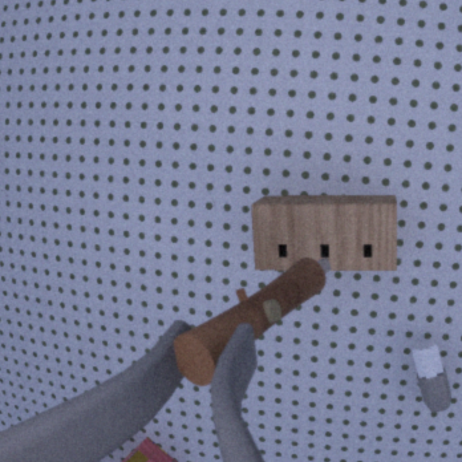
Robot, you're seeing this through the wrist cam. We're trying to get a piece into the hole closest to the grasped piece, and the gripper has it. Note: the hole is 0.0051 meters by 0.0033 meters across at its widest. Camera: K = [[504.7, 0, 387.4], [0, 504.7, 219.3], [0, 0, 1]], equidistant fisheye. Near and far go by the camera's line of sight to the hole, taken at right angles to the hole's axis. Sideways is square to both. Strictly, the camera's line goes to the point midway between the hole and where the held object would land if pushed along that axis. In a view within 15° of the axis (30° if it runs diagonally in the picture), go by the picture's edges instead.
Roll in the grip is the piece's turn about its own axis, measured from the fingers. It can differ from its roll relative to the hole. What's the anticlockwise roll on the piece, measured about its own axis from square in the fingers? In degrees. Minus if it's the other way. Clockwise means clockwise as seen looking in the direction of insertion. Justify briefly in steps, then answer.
Across its tip, its midline runs from [324, 257] to [328, 270]
Square in the fingers, that would run from [326, 257] to [326, 270]
So it's rolled about 18° anticlockwise
Final answer: 18
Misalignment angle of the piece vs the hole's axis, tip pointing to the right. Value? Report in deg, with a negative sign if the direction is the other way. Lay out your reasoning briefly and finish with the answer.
Tip at [326, 264]
50 mm back along its center line: [262, 310]
If it were straight, that would be at [307, 312]
The difference has a component of 43.0 px to the left
At about 3.48 px/mm, that's 43.0 / 3.48 = 12.4 mm
Its rear end leans asin(12.4 / 50) = 14° that way, so its tip points to the right
Final answer: 14
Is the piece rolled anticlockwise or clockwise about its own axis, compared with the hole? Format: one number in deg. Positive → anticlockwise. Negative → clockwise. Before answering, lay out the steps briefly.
Across its tip, its midline runs from [324, 257] to [328, 270]
Matched to the hole, that would run from [326, 257] to [326, 270]
So it's rolled about 18° anticlockwise
Final answer: 18
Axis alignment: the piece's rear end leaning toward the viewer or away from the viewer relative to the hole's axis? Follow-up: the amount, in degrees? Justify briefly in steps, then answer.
Tip at [326, 264]
50 mm back along its center line: [262, 310]
If it were straight, that would be at [307, 312]
The difference has a component of 17.3 px away from the viewer
At about 3.15 px/mm, that's 17.3 / 3.15 = 5.5 mm
Its rear end leans asin(5.5 / 50) = 6° that way, so its tip points toward the viewer
Final answer: 6° away
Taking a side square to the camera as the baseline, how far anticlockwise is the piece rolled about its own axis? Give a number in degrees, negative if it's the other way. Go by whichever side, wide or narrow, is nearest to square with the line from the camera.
-19
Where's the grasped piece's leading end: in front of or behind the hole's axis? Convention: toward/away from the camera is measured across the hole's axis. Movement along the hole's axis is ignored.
behind
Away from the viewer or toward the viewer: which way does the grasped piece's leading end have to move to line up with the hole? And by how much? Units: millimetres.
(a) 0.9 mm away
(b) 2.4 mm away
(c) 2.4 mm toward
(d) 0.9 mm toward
c
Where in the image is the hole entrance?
[324, 250]
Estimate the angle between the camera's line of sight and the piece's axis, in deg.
27
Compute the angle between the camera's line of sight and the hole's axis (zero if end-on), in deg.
16
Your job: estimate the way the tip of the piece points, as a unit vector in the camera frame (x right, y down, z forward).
[0.26, -0.19, 0.95]
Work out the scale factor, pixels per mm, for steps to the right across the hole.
2.6
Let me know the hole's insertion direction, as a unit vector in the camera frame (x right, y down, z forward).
[-0.01, -0.19, 0.98]
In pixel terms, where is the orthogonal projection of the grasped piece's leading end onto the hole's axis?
[322, 255]
